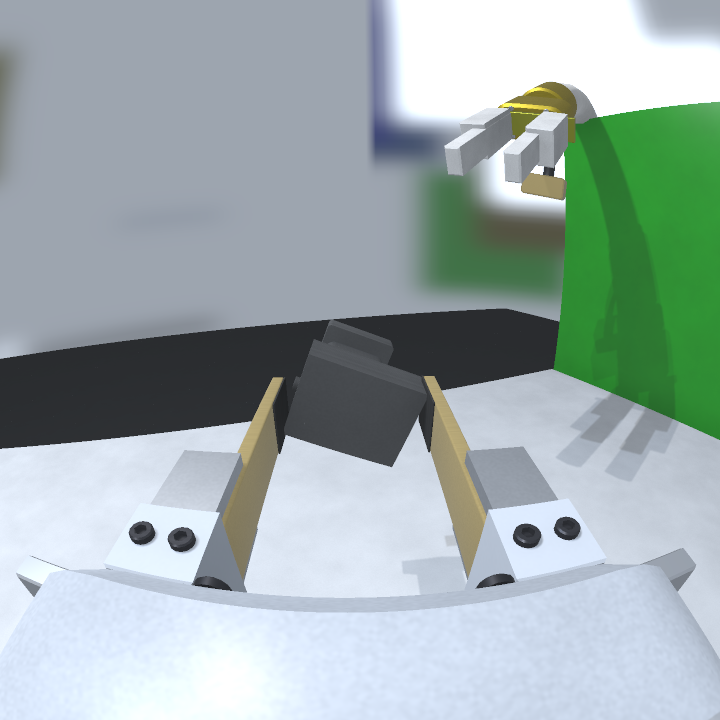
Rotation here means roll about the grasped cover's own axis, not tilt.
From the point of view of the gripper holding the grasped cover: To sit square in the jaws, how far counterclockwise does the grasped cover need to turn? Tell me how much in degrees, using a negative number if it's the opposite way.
21
